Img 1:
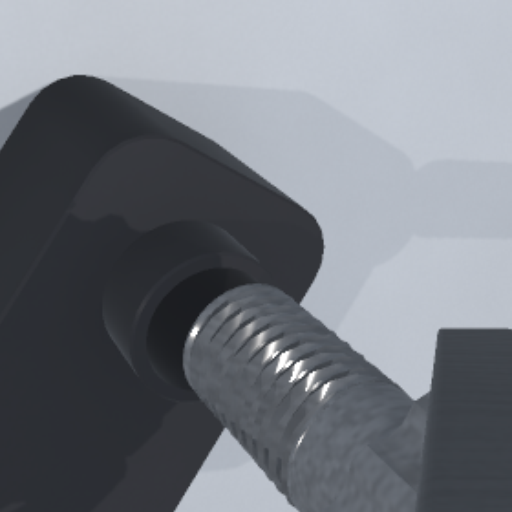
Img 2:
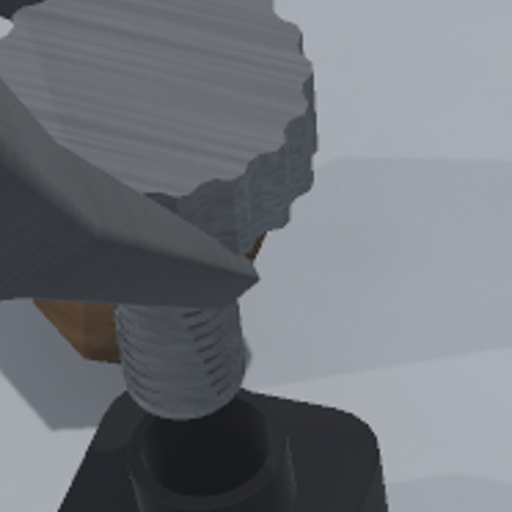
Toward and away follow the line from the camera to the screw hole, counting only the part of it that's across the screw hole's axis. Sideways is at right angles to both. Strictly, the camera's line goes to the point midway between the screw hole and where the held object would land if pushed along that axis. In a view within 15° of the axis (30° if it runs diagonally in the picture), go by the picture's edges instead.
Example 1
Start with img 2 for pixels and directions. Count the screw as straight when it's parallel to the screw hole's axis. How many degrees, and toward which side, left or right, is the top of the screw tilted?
3.2 degrees, right

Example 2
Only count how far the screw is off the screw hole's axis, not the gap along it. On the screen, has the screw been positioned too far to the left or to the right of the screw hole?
It has been positioned too far to the left.

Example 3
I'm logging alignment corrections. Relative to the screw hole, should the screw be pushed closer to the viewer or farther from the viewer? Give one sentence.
It should be pushed closer to the viewer.

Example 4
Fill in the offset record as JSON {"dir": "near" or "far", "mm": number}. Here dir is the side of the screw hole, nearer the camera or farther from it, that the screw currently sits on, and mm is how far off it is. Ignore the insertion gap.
{"dir": "far", "mm": 3.7}

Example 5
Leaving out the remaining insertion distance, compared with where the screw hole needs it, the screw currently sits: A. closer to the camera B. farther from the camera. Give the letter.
B
